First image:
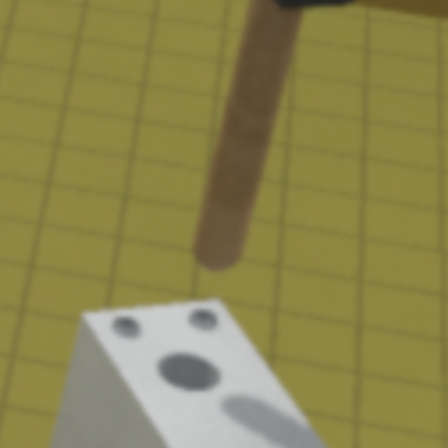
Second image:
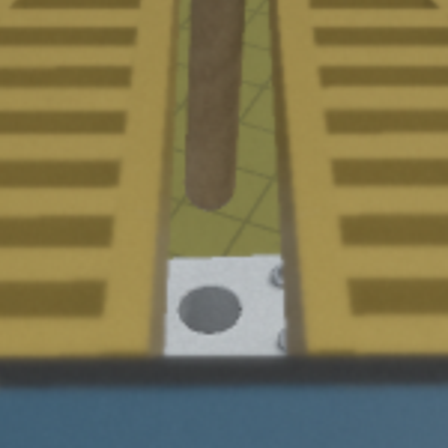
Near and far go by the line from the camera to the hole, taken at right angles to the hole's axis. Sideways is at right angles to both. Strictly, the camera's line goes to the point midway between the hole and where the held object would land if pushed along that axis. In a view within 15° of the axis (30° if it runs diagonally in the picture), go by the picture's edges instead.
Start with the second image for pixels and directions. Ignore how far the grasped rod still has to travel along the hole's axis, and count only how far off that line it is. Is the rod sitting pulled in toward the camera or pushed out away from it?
Pushed out away from the camera, 1.0 mm.
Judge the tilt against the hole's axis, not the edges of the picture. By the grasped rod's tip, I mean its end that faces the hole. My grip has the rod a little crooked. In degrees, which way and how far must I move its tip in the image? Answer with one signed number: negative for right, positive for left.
-2°
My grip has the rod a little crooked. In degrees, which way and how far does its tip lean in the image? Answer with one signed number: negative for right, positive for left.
2°
